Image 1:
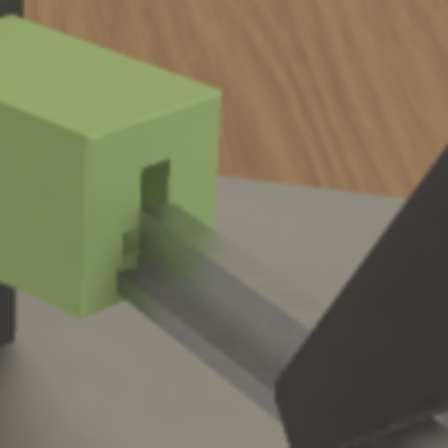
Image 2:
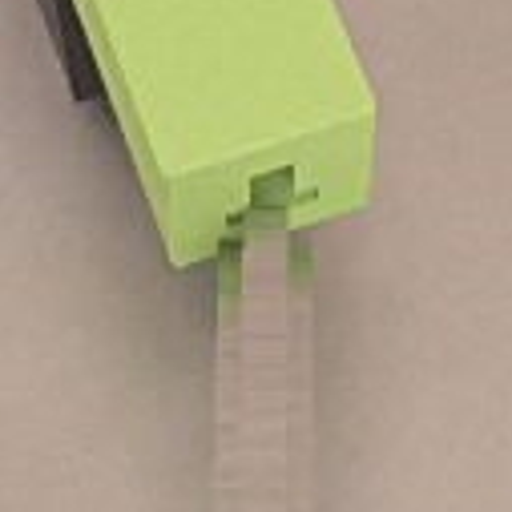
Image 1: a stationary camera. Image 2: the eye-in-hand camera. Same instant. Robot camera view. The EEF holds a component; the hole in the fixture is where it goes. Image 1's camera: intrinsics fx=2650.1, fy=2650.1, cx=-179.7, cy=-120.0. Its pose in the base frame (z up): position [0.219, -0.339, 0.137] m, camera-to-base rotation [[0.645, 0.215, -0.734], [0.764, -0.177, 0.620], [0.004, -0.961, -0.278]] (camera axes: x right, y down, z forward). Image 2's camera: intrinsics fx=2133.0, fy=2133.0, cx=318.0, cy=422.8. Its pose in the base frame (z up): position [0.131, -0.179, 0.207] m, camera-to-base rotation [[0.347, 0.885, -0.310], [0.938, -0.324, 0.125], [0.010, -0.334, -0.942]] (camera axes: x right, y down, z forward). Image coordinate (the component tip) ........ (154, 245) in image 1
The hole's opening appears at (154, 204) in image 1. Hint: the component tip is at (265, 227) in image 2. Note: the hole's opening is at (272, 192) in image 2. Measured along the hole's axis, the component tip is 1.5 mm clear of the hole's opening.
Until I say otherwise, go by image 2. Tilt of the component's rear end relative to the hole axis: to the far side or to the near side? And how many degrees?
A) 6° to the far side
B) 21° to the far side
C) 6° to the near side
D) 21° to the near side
C
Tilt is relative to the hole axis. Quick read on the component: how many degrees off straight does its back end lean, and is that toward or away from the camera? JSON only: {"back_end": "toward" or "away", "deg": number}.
{"back_end": "toward", "deg": 6}
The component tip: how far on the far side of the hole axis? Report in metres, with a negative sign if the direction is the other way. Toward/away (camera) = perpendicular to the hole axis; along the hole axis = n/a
0.0035
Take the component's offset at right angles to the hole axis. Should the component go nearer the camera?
Yes
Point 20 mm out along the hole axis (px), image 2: (349, 385)
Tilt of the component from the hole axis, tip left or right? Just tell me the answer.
Right
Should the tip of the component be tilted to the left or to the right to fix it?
The tip should be tilted to the left.
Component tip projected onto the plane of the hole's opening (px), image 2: (260, 214)
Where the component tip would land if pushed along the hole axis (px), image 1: (144, 241)
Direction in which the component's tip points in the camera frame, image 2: [0.00, -0.92, 0.39]
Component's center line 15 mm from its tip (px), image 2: (264, 376)
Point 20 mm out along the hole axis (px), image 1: (307, 267)
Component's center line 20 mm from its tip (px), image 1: (251, 316)
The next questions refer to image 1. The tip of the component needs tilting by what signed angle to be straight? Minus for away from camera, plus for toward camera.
+19°
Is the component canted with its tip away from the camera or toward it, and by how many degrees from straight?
Tip away from the camera, 19°
